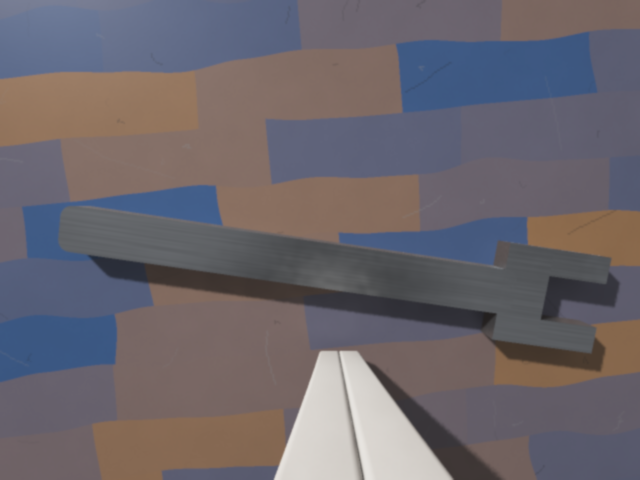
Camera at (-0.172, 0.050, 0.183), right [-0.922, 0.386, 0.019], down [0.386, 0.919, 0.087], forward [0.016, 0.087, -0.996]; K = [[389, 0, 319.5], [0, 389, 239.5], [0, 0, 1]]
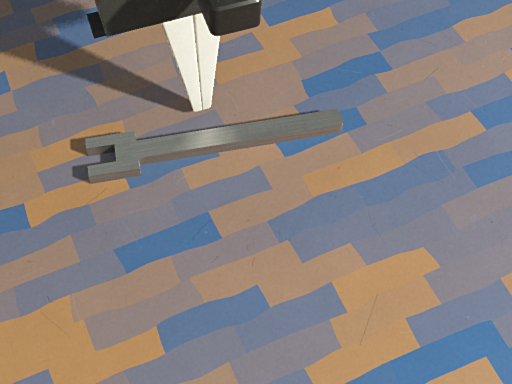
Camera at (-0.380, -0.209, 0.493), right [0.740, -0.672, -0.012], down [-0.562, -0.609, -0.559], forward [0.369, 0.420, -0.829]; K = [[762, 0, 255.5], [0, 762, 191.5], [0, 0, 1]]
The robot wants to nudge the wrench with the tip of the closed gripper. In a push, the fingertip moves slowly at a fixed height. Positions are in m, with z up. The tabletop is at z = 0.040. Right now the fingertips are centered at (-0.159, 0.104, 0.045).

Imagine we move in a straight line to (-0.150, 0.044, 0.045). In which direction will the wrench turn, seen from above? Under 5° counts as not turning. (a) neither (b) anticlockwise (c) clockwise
c

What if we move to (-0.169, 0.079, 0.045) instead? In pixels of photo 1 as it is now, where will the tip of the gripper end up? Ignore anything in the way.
(338, 284)
